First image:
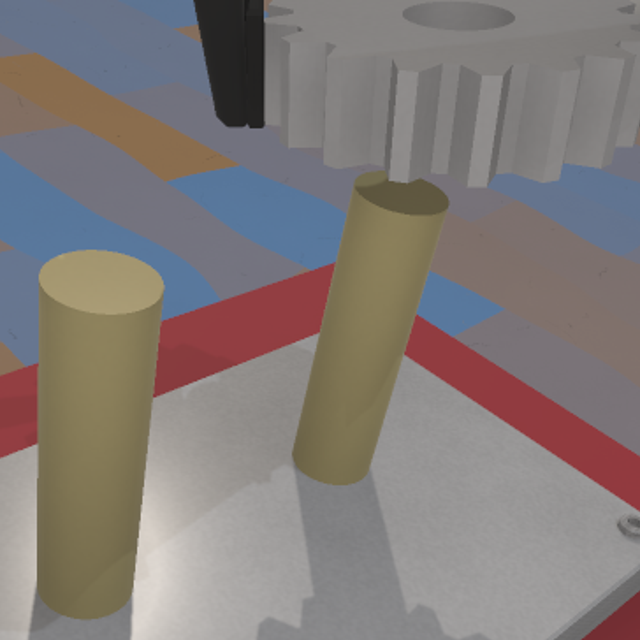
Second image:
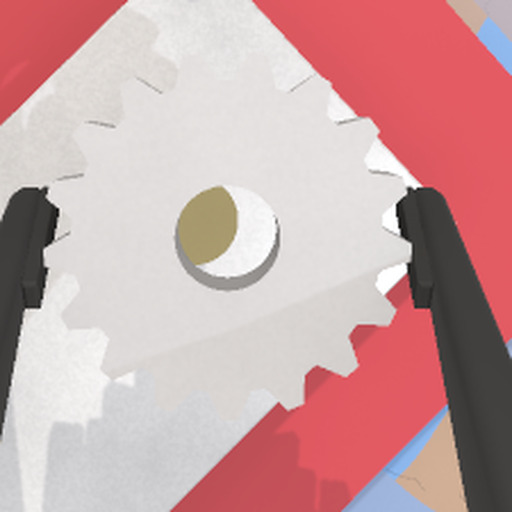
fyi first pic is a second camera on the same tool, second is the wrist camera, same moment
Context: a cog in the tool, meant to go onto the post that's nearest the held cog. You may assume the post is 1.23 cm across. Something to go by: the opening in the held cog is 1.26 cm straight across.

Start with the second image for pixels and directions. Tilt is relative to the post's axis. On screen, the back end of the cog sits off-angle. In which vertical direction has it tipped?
Up

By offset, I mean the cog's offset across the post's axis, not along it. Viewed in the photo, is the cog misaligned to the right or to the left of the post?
Right

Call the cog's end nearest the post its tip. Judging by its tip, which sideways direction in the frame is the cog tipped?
Right
